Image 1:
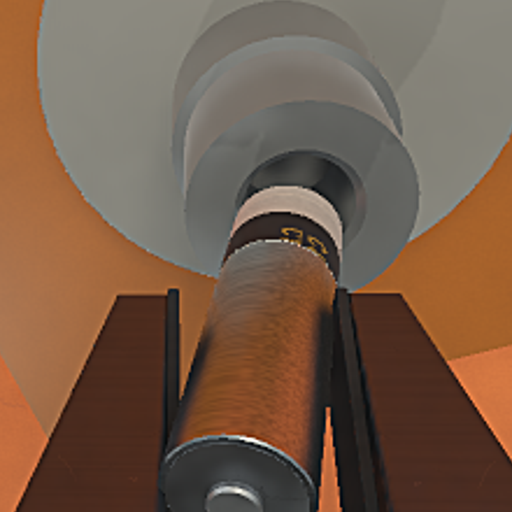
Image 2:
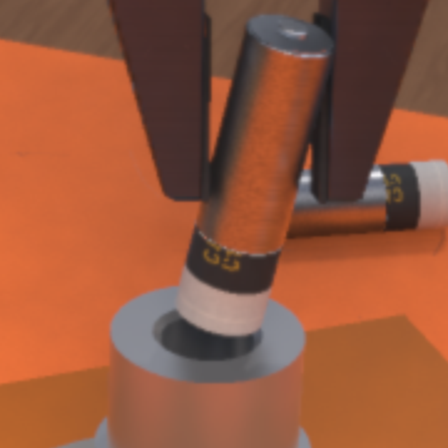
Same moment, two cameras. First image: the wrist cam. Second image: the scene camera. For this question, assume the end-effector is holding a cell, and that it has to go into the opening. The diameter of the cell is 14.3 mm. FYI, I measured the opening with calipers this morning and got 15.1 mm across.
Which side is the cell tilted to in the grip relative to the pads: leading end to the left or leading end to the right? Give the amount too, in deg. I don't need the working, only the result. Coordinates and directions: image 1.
11° right

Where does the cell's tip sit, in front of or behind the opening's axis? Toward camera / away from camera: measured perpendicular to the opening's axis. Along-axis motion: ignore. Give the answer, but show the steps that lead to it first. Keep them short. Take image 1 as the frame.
Image 1: leading end at (287, 232), opening at (299, 210)
Image 2: leading end at (218, 313), opening at (207, 332)
Let g be the gap along the axis, d the offset away from image 1's camera, and s the offset to the right in image 1
s ≈ -2.2 mm
In image 1 it looks 2.5 mm out along the axis: 0.47 g + 0.88 d + 0.02 s = 2.5
In image 2 it looks 3.1 mm out along the axis: 0.86 g + 0.48 d - 0.16 s = 3.1
Solving: g = 2.3 mm, d = 1.7 mm
Answer: behind
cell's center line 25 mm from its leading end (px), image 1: (266, 338)
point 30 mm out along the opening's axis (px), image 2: (214, 164)
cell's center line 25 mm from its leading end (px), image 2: (254, 176)
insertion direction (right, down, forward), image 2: [-0.02, 0.92, 0.38]
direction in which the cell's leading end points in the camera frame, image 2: [-0.20, 0.91, 0.37]
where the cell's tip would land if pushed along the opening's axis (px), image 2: (217, 325)
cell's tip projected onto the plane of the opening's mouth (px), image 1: (285, 224)

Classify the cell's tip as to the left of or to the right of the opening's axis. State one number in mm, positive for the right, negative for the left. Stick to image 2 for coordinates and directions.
+1.6

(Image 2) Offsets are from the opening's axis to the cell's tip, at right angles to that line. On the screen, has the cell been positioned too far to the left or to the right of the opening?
It has been positioned too far to the right.
